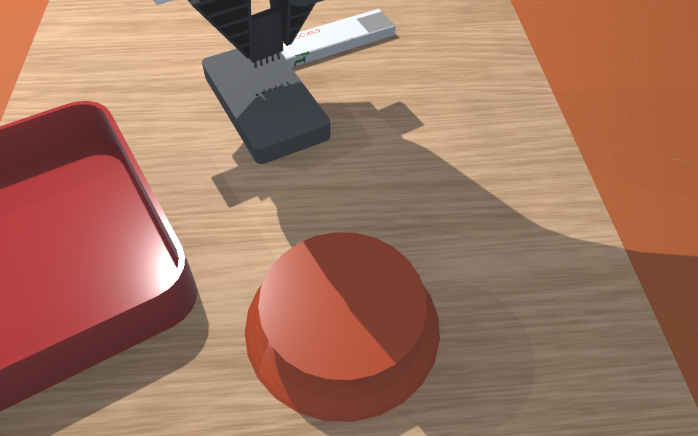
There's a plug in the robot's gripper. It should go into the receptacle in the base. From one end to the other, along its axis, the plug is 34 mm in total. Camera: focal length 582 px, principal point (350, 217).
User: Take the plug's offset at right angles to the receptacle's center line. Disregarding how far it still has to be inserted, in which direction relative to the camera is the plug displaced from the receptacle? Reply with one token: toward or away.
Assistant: away
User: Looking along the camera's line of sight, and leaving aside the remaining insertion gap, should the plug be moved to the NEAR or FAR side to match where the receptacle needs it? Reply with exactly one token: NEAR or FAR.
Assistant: NEAR
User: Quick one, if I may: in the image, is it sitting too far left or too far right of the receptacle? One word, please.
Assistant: right
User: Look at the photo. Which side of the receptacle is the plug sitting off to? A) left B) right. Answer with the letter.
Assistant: B
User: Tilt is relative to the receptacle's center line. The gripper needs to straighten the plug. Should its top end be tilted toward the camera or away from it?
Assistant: away
